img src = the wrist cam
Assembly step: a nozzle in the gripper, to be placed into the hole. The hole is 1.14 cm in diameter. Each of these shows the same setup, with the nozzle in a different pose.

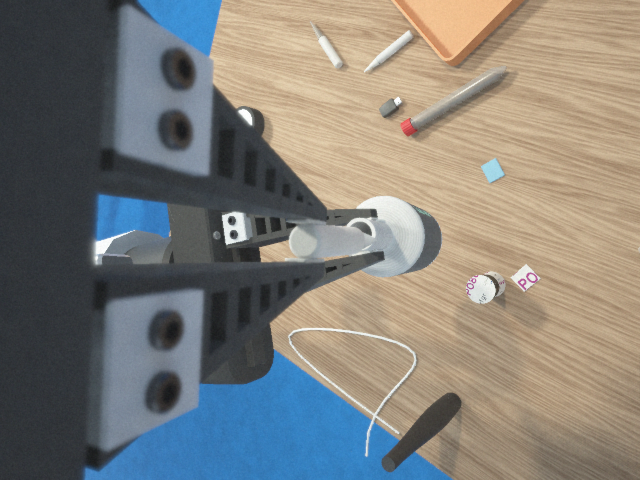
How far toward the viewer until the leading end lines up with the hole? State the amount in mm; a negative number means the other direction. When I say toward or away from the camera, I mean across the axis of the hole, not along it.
-7.6
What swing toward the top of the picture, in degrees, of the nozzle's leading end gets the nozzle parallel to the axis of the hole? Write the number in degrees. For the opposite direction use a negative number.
-1.4
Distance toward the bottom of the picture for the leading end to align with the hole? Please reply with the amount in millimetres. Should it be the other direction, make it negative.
-2.1
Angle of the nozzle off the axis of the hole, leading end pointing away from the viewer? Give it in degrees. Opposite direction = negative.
0.4
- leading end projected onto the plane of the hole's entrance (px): (375, 240)
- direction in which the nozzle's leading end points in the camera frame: [0.39, 0.00, 0.92]
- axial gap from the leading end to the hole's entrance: 1.3 mm

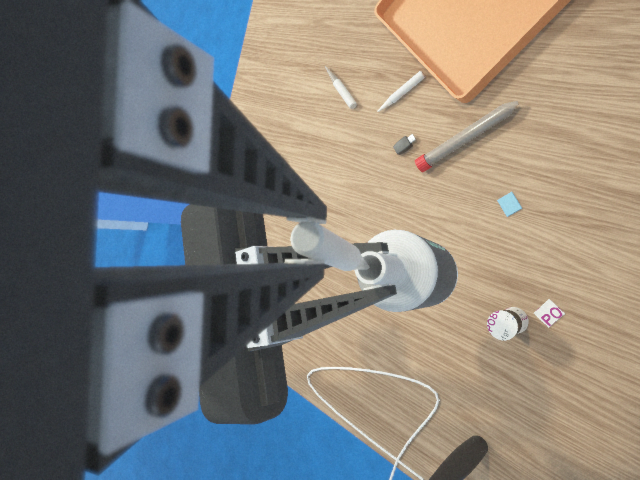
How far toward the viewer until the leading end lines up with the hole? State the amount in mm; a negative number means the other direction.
0.0
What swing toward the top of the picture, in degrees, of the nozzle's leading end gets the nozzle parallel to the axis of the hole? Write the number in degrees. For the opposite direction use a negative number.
5.1
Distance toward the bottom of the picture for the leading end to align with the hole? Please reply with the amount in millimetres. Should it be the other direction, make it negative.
0.1
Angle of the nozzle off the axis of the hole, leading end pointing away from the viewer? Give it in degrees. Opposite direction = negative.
5.7
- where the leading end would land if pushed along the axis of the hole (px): (369, 267)
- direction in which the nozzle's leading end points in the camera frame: [0.34, 0.17, 0.93]
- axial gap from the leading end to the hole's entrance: 3.1 mm

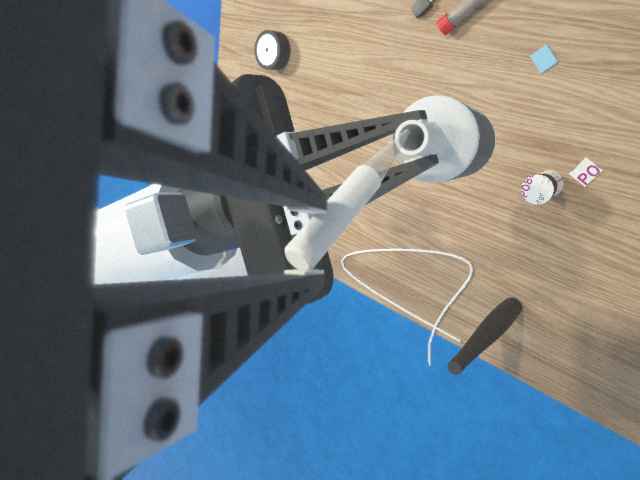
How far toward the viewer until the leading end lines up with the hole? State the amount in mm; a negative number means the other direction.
-4.2
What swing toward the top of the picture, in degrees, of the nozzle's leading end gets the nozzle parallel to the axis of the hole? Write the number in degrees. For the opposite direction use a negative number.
-33.6
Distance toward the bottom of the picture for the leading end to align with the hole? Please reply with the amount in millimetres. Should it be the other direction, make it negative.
2.1
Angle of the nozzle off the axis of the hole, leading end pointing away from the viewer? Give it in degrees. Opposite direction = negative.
-7.5
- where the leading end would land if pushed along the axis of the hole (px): (421, 133)
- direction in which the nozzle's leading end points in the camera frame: [0.55, -0.65, 0.53]
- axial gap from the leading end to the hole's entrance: 19.8 mm

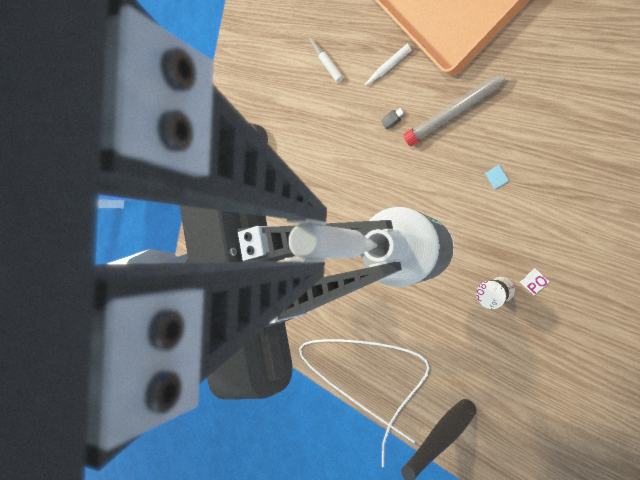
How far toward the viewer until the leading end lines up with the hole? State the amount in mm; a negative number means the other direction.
-1.7
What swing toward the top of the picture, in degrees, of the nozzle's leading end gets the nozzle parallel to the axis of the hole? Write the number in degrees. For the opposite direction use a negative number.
0.0
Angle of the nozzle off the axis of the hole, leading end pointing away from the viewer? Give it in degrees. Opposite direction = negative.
0.0
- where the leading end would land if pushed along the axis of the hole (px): (381, 245)
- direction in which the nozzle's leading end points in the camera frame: [0.40, 0.03, 0.92]
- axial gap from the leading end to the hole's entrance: 8.9 mm

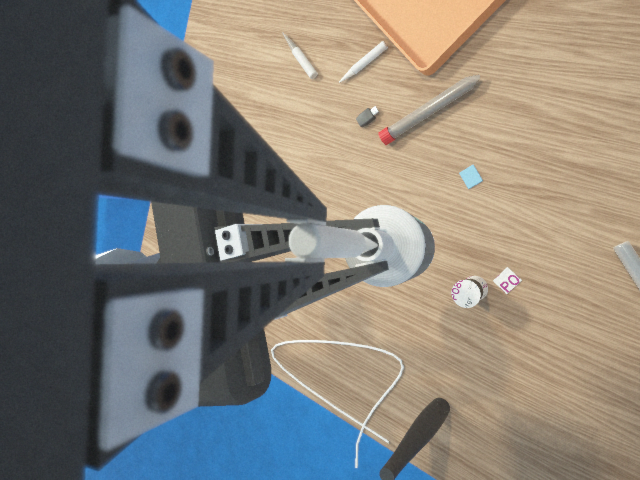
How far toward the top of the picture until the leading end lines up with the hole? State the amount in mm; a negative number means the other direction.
0.3
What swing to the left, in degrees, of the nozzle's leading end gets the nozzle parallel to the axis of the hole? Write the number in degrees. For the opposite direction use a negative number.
4.4
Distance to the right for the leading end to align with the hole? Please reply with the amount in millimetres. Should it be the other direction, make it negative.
-4.3
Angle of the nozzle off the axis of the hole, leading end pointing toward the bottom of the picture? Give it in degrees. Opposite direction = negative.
0.1
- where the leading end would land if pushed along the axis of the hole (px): (375, 245)
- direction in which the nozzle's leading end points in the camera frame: [0.40, 0.03, 0.92]
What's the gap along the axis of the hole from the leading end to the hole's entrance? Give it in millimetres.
Can't tell exactly from nearly end-on: probably 0 to 4 mm. A look from the side would help.

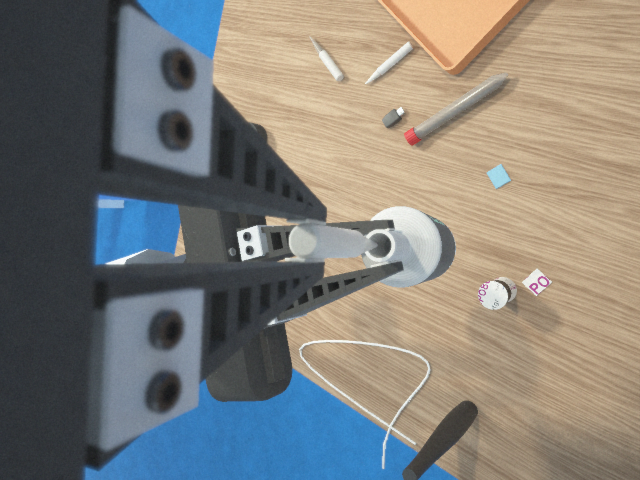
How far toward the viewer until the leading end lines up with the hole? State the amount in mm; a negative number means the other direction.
0.0
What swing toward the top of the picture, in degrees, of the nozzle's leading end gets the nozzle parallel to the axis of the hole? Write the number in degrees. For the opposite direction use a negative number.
0.0
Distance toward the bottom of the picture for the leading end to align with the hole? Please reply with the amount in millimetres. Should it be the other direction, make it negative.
0.0
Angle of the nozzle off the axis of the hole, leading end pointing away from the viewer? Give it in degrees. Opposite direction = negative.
0.0
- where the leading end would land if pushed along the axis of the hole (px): (379, 245)
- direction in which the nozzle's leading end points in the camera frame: [0.40, 0.03, 0.92]
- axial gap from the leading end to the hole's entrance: 5.3 mm

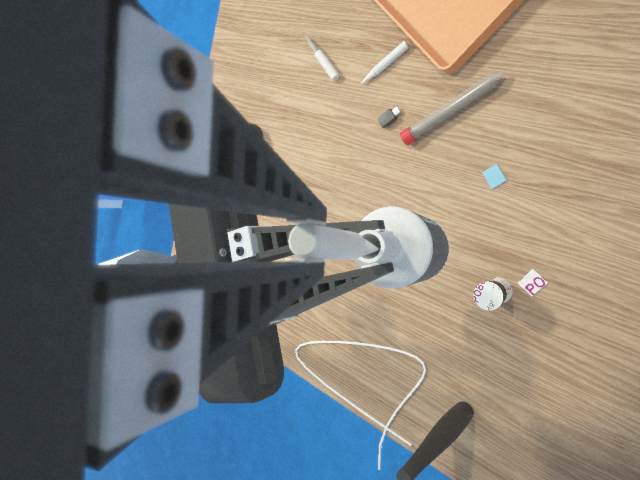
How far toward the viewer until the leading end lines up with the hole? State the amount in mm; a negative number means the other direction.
-4.0
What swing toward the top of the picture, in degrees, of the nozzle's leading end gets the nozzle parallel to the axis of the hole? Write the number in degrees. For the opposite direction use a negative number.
1.3
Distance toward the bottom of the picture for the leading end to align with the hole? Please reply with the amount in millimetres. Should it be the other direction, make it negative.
-0.9
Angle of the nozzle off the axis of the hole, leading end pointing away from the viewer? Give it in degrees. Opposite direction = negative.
-0.3
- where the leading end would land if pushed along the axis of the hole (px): (377, 248)
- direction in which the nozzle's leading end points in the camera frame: [0.40, 0.05, 0.92]
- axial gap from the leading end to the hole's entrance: 1.4 mm

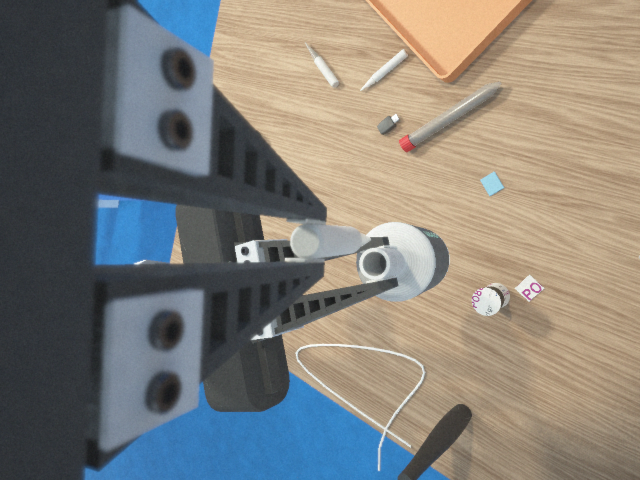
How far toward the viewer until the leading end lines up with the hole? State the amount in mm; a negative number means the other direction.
-0.4
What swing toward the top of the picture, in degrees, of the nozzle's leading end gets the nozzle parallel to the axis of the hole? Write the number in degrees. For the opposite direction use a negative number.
-1.9
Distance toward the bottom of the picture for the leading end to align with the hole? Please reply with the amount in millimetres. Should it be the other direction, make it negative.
11.0
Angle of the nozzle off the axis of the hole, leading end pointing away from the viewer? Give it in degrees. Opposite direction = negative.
2.3
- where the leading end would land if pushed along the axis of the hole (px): (374, 239)
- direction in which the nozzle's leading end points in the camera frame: [0.35, -0.01, 0.94]
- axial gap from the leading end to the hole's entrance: 9.6 mm
